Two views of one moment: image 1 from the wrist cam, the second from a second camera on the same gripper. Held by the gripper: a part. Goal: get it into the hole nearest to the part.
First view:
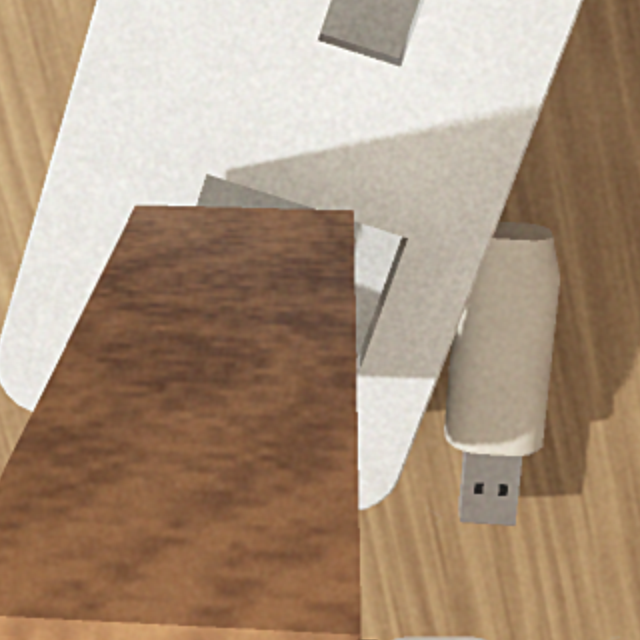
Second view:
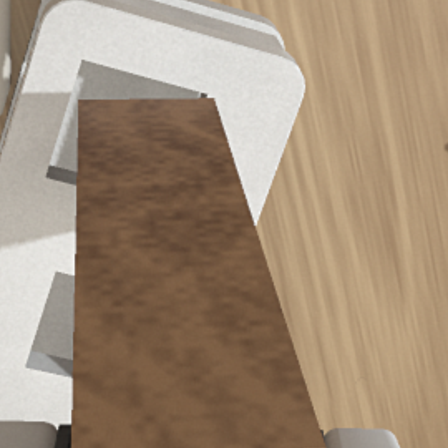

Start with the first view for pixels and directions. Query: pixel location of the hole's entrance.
(274, 301)

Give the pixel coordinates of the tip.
(242, 309)

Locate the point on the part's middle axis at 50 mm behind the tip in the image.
(211, 467)

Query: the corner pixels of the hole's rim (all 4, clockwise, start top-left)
(206, 173), (408, 238), (339, 425), (146, 362)

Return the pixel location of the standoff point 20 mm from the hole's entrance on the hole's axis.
(267, 352)

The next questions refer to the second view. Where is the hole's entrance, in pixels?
(126, 136)

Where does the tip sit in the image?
(145, 159)

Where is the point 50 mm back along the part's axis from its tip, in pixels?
(162, 289)

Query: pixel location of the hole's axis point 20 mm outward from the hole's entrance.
(129, 176)

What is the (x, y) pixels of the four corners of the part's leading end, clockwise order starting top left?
(83, 102), (209, 100), (206, 215), (83, 217)

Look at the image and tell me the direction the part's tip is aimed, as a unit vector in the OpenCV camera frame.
[-0.10, -0.29, 0.95]

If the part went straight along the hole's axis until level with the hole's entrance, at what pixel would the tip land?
(143, 142)

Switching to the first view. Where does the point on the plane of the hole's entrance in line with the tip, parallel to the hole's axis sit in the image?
(246, 289)

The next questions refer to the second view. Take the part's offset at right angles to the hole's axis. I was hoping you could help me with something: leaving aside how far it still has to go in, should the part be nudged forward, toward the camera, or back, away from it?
forward

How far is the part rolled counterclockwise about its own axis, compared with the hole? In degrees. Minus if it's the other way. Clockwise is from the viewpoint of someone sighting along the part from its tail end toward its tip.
17

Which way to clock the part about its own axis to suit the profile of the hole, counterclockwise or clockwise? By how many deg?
Clockwise, 17 degrees
